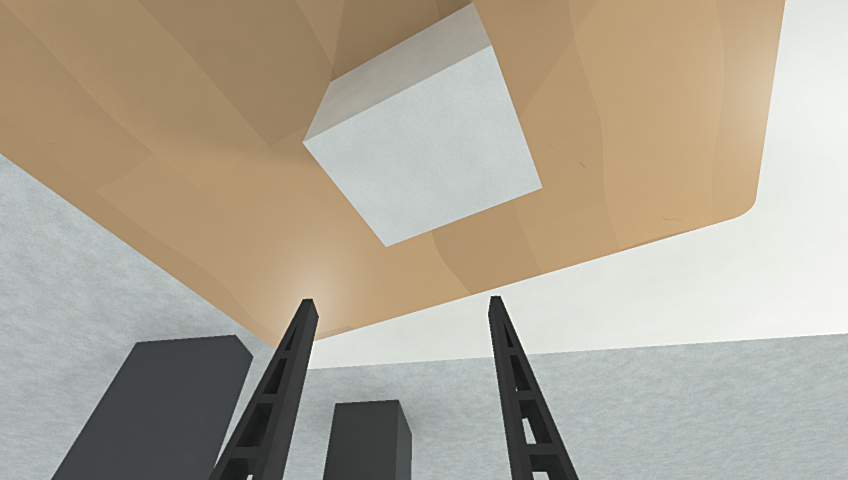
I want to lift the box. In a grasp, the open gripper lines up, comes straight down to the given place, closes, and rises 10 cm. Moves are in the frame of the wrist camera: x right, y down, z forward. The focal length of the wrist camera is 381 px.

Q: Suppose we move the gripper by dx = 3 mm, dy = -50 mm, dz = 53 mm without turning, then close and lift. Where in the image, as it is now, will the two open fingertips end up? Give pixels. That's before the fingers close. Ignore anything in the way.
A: [351, 191] and [477, 189]

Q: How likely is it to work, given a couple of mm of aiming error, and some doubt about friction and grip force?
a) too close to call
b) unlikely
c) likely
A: b

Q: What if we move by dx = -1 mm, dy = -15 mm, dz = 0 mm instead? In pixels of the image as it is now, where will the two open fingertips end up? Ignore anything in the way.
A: [313, 268] and [487, 265]

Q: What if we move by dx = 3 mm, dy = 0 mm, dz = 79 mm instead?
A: [358, 283] and [470, 282]
